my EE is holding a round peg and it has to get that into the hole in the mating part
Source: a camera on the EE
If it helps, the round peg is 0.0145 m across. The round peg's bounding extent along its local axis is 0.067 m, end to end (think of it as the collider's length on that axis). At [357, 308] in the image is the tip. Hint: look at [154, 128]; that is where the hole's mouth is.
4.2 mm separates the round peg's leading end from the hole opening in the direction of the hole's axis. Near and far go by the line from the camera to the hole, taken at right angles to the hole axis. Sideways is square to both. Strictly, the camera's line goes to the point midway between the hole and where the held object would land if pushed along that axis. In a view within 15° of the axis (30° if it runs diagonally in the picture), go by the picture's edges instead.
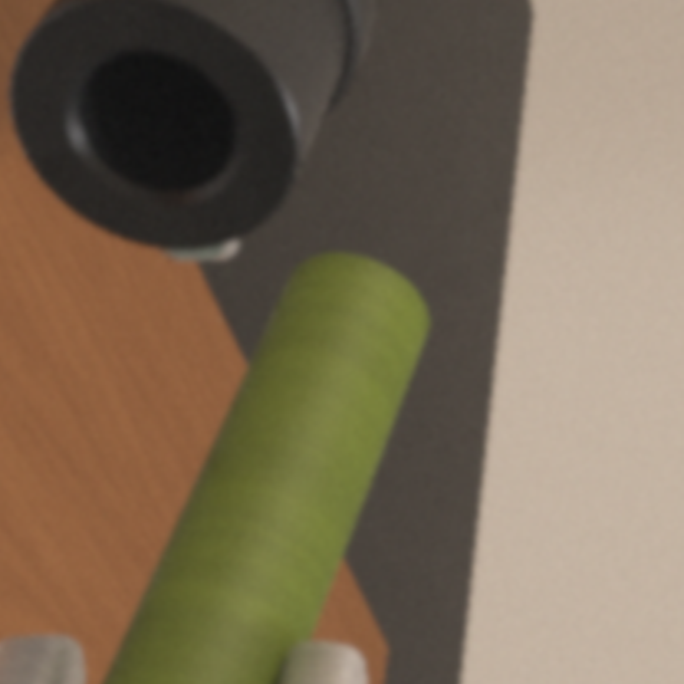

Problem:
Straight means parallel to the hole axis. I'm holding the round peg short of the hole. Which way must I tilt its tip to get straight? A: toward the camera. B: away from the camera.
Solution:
B
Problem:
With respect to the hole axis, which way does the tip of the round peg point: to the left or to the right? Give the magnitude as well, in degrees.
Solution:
2° right
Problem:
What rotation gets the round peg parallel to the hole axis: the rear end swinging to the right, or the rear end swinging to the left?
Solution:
Right
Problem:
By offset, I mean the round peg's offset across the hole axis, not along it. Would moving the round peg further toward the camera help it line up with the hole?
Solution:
Yes
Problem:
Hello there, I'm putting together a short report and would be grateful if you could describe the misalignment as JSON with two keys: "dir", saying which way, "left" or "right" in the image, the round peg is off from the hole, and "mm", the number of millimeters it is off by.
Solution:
{"dir": "right", "mm": 24}
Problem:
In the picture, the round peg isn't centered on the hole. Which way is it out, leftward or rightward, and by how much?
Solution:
Rightward, 24 mm
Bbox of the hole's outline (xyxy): [75, 56, 233, 197]
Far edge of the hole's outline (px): [131, 189]
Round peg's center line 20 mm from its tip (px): [295, 455]
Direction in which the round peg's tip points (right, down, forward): [0.15, -0.74, 0.65]
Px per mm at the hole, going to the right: 11.1
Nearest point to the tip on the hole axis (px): [143, 149]
